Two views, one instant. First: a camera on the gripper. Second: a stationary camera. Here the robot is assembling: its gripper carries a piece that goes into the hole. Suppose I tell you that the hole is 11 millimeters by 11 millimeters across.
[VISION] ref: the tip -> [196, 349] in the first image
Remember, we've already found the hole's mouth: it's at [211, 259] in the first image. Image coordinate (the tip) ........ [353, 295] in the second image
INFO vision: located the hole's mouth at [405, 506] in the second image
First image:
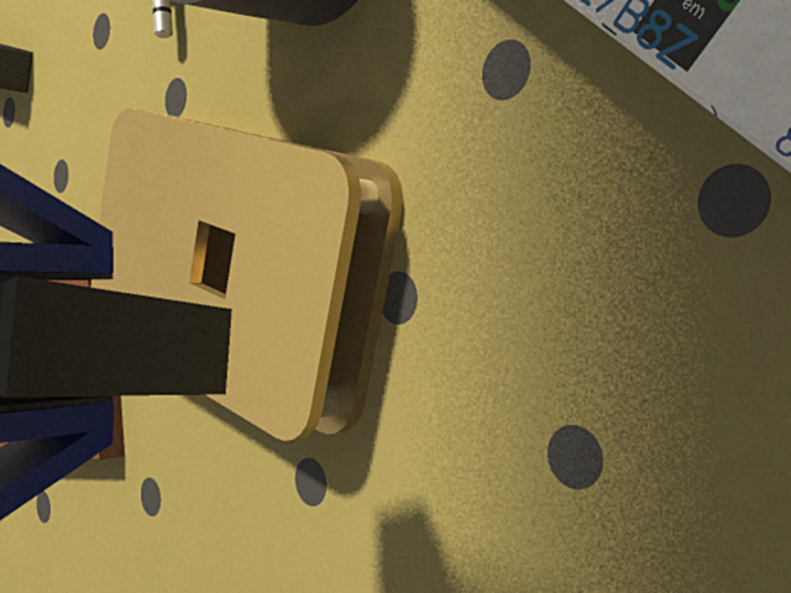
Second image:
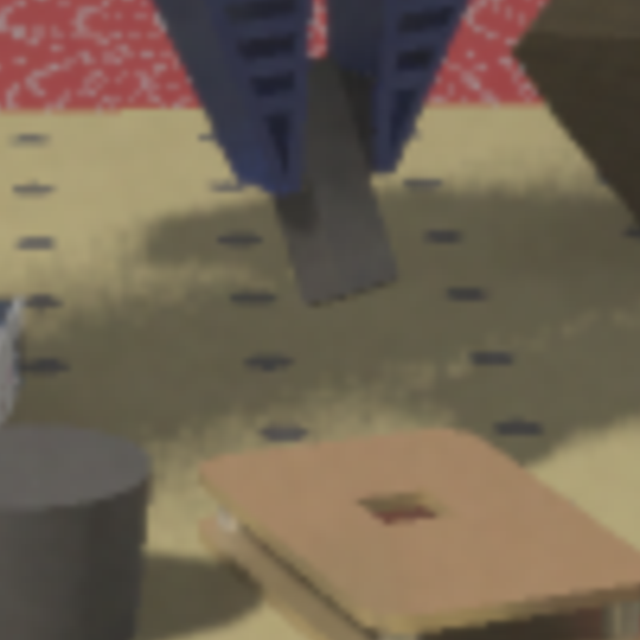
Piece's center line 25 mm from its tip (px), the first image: [42, 339]
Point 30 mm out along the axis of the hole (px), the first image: [30, 251]
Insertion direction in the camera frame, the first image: [0.69, 0.00, 0.72]
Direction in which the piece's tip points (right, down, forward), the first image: [0.38, 0.10, 0.92]
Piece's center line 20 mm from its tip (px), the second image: [313, 162]
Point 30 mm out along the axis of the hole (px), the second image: [408, 299]
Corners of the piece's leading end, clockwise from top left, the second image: [311, 307], [359, 290], [395, 282], [346, 299]
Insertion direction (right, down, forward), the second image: [0.00, 0.96, 0.29]
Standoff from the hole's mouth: 21.5 mm
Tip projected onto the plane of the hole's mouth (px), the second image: [351, 436]
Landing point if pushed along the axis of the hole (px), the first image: [326, 343]

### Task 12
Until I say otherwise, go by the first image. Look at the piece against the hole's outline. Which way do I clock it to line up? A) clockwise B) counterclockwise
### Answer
A

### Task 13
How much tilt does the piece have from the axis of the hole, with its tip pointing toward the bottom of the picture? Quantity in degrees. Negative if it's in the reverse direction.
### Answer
5.5

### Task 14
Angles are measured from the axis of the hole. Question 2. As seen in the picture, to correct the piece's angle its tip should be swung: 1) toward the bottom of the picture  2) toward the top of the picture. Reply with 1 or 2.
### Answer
2

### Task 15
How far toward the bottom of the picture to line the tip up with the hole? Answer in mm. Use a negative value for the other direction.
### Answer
-12.9

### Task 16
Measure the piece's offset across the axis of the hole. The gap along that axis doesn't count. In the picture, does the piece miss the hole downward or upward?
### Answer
It misses downward in the picture.

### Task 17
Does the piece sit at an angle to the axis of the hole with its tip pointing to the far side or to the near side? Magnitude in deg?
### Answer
Far side, 20.9 degrees

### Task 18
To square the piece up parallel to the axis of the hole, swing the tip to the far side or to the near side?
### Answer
Near side

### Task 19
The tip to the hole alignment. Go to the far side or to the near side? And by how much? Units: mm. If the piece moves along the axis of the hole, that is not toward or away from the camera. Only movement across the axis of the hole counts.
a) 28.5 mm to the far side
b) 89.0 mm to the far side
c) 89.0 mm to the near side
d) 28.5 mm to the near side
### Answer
a

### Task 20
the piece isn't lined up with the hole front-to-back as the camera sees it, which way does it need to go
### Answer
back, away from the camera
